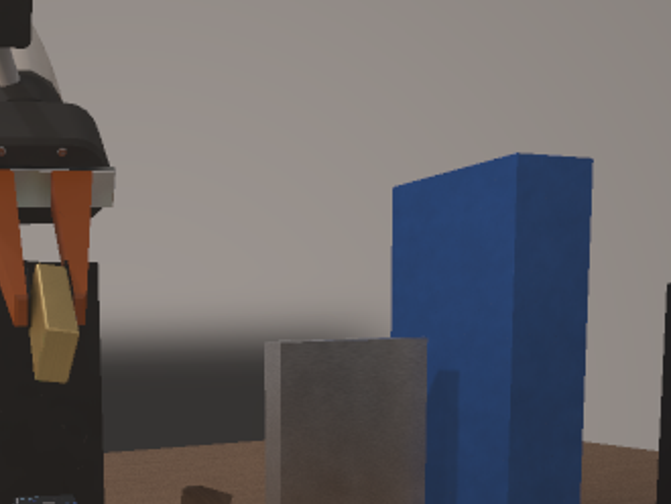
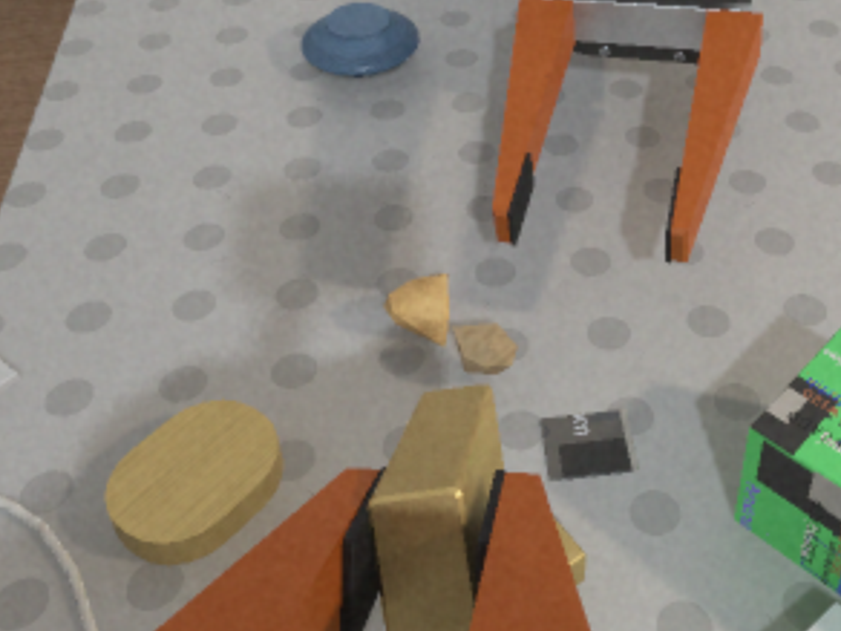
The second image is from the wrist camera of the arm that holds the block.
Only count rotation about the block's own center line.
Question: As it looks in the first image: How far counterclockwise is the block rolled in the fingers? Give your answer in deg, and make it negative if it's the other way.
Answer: -10
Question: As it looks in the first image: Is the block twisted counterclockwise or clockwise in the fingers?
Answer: Clockwise
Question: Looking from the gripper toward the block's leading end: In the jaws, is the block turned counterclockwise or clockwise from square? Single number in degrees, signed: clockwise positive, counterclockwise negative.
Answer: -10
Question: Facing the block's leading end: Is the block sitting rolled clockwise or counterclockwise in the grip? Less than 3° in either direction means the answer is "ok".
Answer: Clockwise
